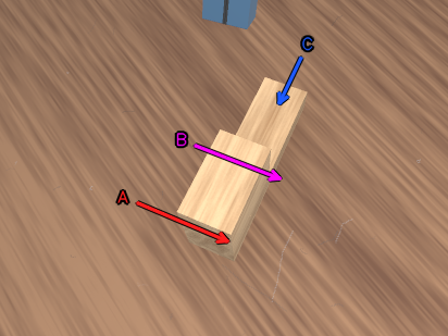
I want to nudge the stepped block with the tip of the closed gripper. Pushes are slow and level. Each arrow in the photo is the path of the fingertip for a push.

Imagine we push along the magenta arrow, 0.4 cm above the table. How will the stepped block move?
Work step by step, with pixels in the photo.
The push goes from [195, 145] to [279, 178].
In the photo, it goes mostly right.
The center of mass is at [239, 177]. Projected to the push's height, it's at [240, 188].
The push's line passes above the center of mass.
Pushing right, above the center of mass, turns it clockwise.
Answer: It slides, and turns clockwise by about 50° (seen from above).
